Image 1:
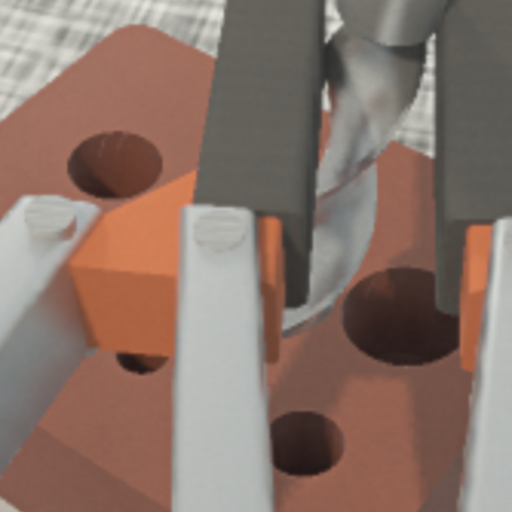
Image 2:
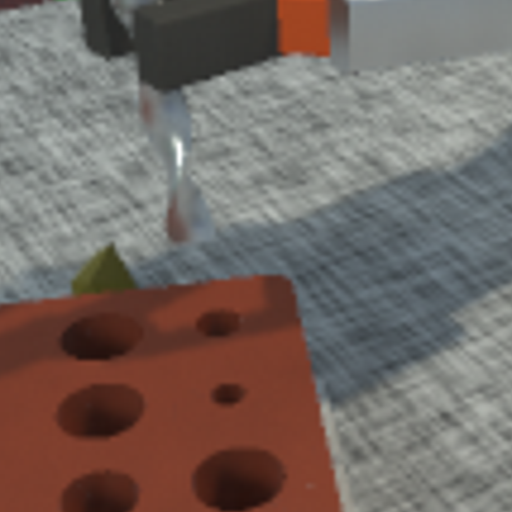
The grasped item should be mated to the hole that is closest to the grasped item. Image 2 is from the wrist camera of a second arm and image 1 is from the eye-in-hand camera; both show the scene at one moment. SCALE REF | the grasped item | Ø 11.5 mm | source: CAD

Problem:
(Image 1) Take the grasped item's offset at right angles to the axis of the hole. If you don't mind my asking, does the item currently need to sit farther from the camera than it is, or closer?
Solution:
closer
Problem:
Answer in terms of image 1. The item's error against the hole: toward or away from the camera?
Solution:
Away
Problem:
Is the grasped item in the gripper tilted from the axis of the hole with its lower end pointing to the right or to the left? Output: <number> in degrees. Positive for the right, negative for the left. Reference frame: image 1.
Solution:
-10
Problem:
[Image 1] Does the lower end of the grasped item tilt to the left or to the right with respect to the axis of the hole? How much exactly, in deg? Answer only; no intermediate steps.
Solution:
10° left
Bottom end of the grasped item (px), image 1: (300, 315)
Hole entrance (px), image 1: (303, 443)
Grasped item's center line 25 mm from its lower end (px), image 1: (333, 201)
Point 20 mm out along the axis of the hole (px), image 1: (300, 371)
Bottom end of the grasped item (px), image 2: (192, 239)
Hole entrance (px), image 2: (219, 322)
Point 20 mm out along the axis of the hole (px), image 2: (211, 256)
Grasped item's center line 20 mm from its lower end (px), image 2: (174, 161)
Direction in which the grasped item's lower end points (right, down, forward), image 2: [0.12, 0.88, 0.46]
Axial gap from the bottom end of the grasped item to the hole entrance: 26.9 mm
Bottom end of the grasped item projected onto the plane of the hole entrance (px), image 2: (204, 330)
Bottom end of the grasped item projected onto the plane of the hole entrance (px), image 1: (303, 417)
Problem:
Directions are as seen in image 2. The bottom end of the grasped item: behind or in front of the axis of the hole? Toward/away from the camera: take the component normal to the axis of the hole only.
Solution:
In front
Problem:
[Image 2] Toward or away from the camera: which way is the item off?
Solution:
Toward the camera
